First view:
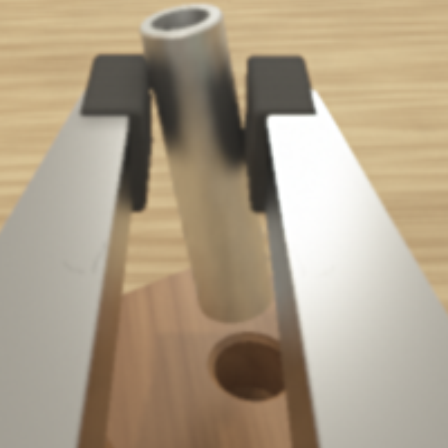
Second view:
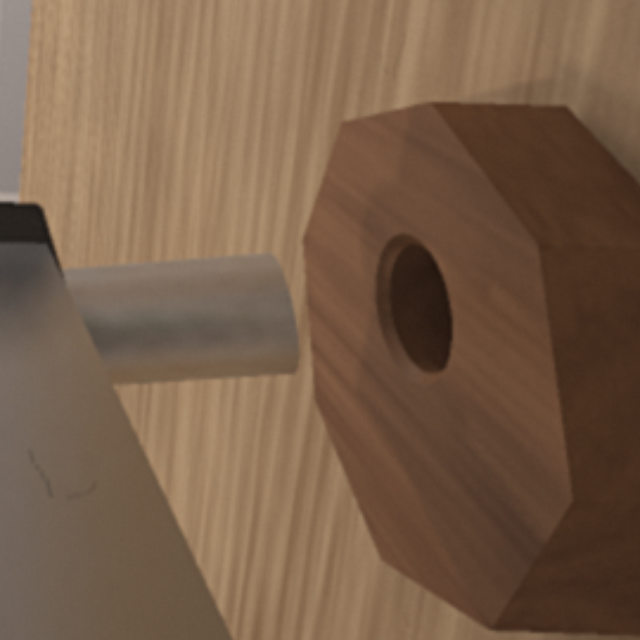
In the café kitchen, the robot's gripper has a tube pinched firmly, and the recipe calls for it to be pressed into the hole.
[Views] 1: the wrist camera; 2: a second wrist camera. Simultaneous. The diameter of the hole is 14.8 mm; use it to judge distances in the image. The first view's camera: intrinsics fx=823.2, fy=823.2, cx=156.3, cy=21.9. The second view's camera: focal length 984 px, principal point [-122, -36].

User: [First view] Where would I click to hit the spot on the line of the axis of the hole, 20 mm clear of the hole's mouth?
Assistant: [255, 284]
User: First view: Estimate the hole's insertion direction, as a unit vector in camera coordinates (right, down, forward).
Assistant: [0.02, 0.91, 0.41]
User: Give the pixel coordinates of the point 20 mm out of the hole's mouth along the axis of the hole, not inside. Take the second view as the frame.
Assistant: [245, 301]
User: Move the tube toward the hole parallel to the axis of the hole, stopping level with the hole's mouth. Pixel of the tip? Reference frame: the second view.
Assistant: [394, 315]
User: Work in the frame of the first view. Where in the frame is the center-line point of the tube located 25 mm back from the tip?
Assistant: [213, 183]
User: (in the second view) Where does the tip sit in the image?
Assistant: [280, 311]
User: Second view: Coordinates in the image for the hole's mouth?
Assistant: [411, 307]
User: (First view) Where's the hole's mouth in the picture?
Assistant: [252, 365]
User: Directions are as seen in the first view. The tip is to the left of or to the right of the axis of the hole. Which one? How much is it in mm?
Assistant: 3.5 mm left
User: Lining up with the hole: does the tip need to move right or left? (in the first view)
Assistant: right
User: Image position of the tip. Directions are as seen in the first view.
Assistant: [235, 297]
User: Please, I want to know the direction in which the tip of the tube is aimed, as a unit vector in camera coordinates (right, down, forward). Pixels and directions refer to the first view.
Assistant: [0.19, 0.93, 0.33]
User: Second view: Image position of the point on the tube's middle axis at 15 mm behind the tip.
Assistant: [158, 320]
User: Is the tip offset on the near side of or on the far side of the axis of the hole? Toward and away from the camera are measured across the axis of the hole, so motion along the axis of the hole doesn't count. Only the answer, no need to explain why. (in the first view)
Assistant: far side
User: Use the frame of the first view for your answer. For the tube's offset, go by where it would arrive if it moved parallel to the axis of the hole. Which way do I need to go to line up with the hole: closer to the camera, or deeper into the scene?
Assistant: Closer to the camera.
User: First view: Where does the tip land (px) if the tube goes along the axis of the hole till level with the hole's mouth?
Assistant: [234, 353]
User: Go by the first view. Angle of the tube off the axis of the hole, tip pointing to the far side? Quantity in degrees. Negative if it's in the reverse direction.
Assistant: -4
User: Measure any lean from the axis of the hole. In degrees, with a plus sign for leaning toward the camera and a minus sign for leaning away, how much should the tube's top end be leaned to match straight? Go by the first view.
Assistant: +4°
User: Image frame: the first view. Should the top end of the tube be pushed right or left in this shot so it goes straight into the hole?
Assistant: Right.
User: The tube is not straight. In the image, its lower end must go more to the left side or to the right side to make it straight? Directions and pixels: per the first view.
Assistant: left
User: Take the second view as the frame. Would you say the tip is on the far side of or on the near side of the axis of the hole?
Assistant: far side
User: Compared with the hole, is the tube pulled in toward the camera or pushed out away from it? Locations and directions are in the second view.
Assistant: Pushed out
